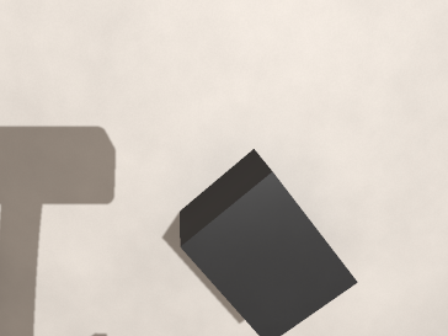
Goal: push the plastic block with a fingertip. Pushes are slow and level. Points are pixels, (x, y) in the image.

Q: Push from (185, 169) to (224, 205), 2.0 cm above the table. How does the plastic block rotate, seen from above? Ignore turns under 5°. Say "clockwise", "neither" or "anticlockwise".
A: neither
